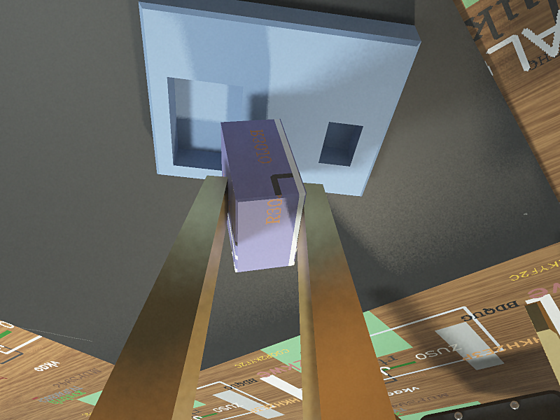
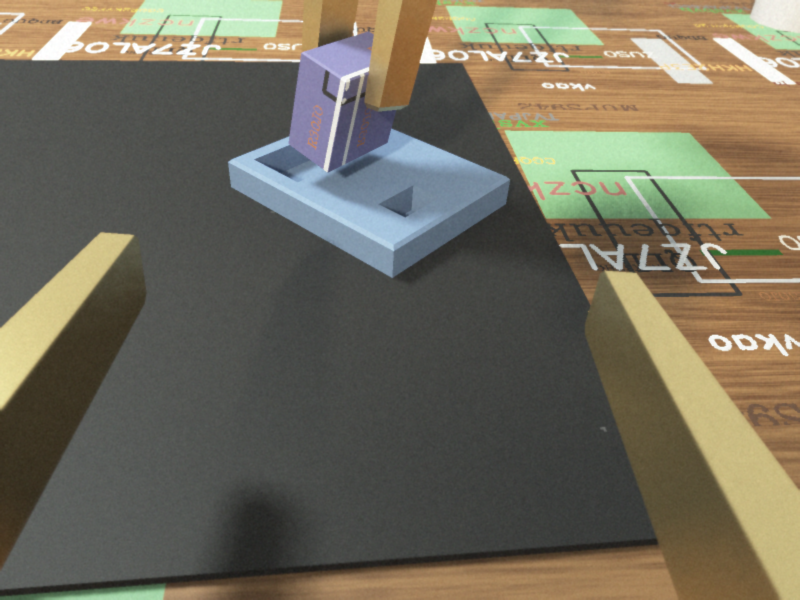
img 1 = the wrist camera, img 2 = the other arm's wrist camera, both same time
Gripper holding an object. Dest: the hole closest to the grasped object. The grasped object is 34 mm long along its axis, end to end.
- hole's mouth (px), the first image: (205, 129)
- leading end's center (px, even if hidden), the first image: (249, 158)
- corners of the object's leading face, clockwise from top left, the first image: (222, 122), (278, 119), (271, 189), (223, 193)
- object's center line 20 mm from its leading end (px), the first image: (259, 201)
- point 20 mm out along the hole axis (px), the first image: (196, 168)
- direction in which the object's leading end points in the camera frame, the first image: [-0.21, -0.72, 0.66]
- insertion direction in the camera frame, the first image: [0.02, -0.73, 0.68]
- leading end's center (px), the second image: (339, 144)
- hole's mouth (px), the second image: (312, 154)
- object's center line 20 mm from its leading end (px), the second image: (349, 94)
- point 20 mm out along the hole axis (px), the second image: (311, 102)
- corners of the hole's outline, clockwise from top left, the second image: (253, 159), (325, 129), (369, 149), (297, 182)
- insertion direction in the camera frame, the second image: [-0.05, 0.78, 0.63]
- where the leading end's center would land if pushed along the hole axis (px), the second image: (339, 171)
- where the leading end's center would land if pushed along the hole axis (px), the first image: (251, 139)

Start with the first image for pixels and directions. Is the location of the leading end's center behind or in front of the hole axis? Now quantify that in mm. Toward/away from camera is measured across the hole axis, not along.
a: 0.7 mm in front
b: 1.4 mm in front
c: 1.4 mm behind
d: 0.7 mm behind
d

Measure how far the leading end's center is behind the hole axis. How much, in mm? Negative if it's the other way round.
0.7

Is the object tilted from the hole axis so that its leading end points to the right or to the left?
left

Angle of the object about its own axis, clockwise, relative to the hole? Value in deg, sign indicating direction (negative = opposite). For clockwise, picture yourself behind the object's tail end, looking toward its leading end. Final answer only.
-3

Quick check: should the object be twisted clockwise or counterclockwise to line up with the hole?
clockwise
